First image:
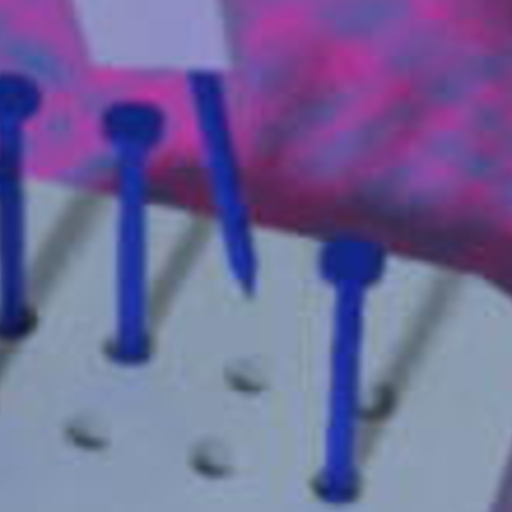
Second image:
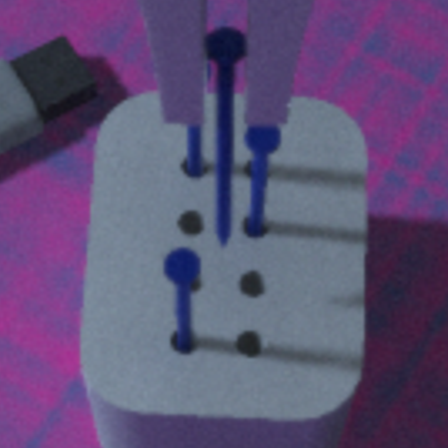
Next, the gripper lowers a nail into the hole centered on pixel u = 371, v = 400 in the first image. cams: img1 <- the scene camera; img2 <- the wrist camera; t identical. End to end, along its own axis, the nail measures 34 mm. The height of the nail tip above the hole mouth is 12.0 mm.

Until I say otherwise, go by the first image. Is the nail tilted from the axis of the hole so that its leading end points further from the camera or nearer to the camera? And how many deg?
Nearer, 2°
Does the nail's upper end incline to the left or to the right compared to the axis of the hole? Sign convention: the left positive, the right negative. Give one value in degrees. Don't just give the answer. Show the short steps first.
Leading end at (251, 299)
20 mm back along its center line: (205, 85)
If it were straight, that would be at (259, 89)
The difference has a component of 53.6 px to the left
At about 14.1 px/mm, that's 53.6 / 14.1 = 3.8 mm
Its upper end leans asin(3.8 / 20) = 11° that way, so its leading end points to the right
=> +11
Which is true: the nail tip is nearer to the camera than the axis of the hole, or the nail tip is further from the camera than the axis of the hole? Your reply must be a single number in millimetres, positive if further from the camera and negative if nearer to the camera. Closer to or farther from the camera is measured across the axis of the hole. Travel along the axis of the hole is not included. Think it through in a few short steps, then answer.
The first image: leading end at (251, 299), hole at (371, 400)
The second image: leading end at (223, 247), hole at (250, 343)
Let g be the gap along the axis, d the offset away from the first image's camera, and s the offset to the right in the first image
s ≈ -9.5 mm
In the first image it looks 6.9 mm out along the axis: 0.73 g + 0.69 d + 0.01 s = 6.9
In the second image it looks -4.9 mm across the axis (right is positive): 0.96 d + 0.28 s = -4.9
Solving: g = 11.8 mm, d = -2.3 mm
=> -2.3
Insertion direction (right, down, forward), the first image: [-0.05, 0.68, 0.73]
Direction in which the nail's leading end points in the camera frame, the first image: [0.14, 0.70, 0.70]
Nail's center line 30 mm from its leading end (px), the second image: (225, 73)
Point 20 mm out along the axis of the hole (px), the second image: (256, 278)
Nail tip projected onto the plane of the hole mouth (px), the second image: (222, 288)
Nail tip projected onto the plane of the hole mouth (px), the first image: (246, 415)
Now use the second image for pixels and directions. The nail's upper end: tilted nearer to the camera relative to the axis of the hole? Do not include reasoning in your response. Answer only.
No
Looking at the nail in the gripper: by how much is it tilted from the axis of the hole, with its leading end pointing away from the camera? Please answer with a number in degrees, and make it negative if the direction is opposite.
-11
